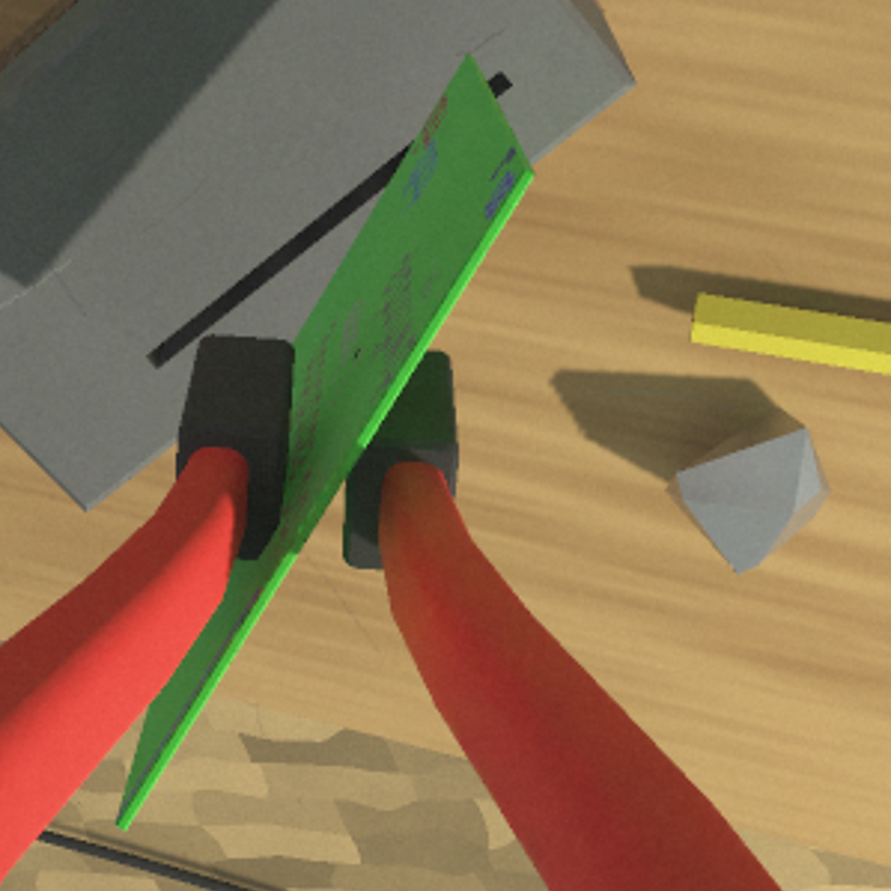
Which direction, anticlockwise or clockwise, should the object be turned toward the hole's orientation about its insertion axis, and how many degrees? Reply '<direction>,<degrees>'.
clockwise,19.4
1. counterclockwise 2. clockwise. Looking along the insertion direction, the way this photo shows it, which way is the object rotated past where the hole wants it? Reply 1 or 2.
1
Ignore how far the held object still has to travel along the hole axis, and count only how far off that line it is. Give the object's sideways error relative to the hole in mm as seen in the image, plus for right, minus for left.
+2.5 mm
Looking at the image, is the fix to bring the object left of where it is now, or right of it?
The fix is to bring it left.
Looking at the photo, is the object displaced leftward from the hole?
No
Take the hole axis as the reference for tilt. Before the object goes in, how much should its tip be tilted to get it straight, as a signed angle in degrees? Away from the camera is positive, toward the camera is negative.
-9.2°
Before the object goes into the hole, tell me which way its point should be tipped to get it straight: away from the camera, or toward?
Toward
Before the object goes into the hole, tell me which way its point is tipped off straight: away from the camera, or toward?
Away
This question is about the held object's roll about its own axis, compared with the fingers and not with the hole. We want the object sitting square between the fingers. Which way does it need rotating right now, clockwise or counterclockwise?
It needs rotating counterclockwise, by 26.5°.
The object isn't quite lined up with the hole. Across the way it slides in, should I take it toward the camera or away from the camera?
away
